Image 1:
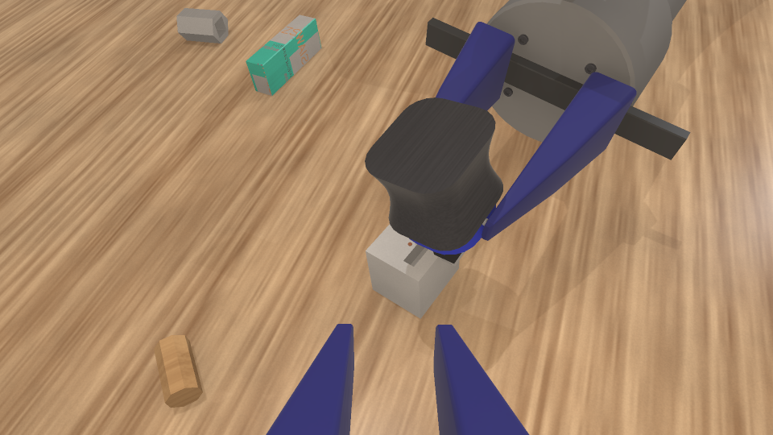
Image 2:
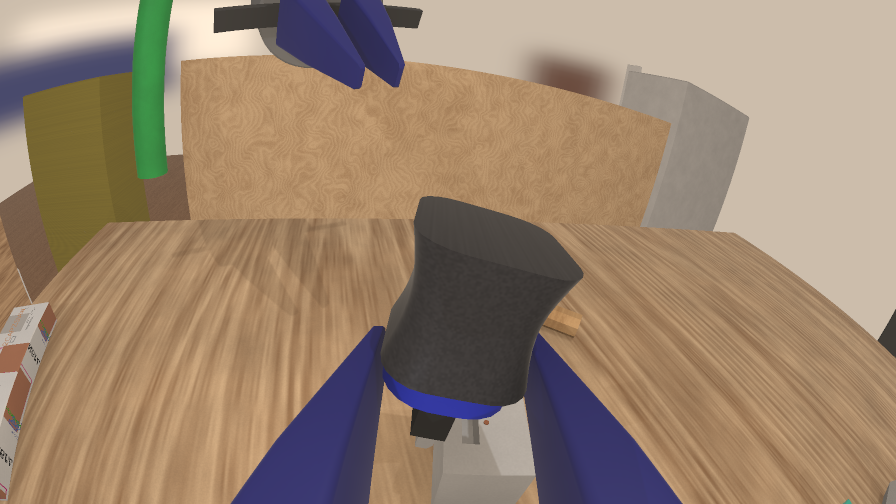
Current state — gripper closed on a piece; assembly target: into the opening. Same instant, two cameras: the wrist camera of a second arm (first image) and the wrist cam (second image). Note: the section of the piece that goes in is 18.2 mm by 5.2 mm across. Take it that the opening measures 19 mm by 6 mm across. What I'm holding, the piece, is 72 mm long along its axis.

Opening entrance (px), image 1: [420, 249]
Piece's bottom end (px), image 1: [459, 254]
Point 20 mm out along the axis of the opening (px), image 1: [418, 223]
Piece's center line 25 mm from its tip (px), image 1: [450, 221]
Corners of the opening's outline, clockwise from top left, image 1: [426, 233], [436, 239], [413, 266], [403, 260]
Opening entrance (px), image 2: [470, 421]
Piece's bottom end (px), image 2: [421, 432]
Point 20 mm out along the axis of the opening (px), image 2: [481, 385]
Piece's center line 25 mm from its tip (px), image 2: [441, 380]
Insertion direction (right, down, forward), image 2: [-0.14, 0.88, 0.46]
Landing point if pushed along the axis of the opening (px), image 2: [421, 434]
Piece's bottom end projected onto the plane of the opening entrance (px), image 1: [459, 255]
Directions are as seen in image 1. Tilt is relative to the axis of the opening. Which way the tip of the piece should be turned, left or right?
It should be turned to the left.
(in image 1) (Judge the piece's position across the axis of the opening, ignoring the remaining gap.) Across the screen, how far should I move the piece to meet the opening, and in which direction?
18.1 mm to the left
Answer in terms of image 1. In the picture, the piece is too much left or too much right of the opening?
Too much right
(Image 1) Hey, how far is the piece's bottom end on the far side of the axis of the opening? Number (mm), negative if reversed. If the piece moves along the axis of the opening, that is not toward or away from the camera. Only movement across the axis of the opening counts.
-2.9
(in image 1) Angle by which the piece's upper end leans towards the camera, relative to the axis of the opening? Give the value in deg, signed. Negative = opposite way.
2
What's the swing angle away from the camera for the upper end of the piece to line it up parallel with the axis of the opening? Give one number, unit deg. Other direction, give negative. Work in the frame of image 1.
2
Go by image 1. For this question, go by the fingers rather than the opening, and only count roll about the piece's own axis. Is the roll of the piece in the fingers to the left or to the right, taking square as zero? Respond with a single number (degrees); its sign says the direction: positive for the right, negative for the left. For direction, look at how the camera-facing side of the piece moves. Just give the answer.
1
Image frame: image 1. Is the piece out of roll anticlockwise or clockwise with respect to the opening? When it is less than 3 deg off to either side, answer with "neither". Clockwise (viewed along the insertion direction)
neither
